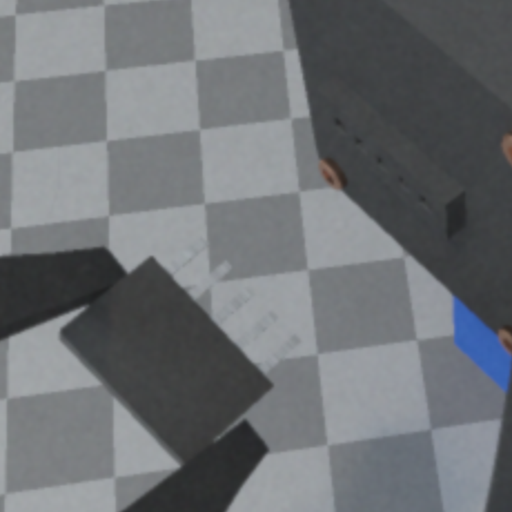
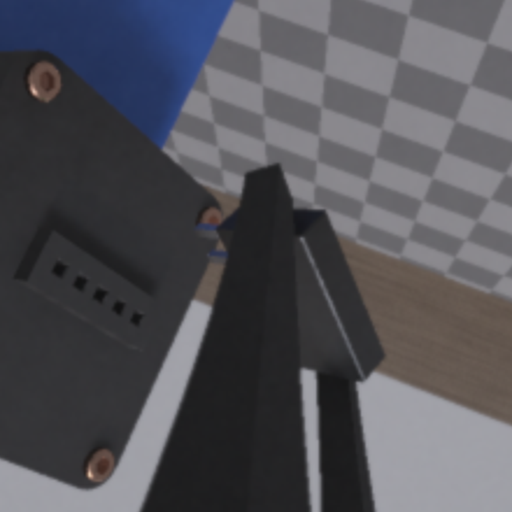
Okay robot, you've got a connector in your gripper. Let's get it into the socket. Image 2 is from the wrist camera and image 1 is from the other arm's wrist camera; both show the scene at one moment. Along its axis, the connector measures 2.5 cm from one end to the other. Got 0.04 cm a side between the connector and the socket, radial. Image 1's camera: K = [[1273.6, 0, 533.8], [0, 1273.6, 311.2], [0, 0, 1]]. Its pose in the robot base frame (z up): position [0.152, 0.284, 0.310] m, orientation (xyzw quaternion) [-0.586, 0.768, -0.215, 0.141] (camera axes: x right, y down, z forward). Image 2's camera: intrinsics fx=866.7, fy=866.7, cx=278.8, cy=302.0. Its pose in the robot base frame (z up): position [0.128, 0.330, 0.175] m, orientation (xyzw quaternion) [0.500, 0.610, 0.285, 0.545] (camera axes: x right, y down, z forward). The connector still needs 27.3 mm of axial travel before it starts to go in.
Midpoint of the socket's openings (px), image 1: (381, 164)
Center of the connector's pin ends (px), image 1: (251, 290)
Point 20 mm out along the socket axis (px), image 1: (280, 237)
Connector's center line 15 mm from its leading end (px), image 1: (176, 354)
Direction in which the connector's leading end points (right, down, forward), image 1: [0.65, -0.64, 0.40]
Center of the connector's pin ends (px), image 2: (225, 281)
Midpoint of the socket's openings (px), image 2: (101, 294)
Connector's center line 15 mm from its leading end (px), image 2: (293, 292)
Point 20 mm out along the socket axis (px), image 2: (178, 312)
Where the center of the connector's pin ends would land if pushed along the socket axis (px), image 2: (115, 260)
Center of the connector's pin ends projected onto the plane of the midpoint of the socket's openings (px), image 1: (386, 190)
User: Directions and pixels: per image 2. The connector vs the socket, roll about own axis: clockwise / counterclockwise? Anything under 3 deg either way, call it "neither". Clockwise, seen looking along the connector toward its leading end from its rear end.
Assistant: Clockwise
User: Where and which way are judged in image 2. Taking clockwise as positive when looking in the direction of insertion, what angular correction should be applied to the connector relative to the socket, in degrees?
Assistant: -25°
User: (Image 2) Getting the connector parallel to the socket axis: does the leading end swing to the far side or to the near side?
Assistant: Near side
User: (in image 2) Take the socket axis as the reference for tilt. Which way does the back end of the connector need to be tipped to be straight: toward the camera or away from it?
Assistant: The back end needs to be tipped away from the camera.
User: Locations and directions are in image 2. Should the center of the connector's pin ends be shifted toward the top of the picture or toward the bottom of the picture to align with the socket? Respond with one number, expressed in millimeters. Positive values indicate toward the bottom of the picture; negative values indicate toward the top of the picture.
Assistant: +6.5
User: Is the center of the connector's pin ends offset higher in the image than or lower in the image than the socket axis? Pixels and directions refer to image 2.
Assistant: Higher
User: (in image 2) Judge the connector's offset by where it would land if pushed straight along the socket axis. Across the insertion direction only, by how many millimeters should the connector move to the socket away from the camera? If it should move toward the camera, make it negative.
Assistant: -1.5 mm
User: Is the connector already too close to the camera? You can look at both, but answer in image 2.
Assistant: No
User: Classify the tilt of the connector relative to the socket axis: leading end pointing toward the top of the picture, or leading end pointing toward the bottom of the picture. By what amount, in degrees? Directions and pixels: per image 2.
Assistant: 1 deg down
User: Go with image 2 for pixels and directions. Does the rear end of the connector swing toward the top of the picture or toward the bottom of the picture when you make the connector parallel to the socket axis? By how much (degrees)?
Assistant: 1 deg down
